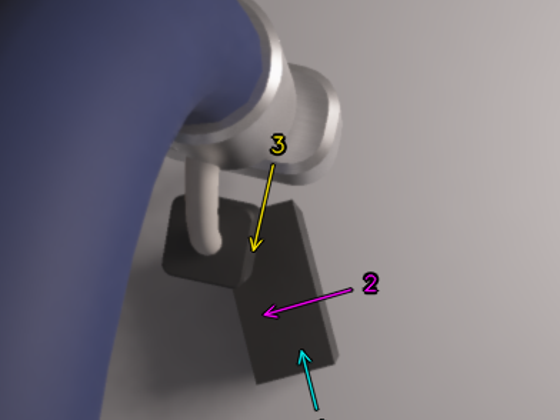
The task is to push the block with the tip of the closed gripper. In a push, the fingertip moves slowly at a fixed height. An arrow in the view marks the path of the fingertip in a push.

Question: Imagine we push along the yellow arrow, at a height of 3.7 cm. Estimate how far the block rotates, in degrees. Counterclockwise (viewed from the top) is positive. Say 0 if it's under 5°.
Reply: 9
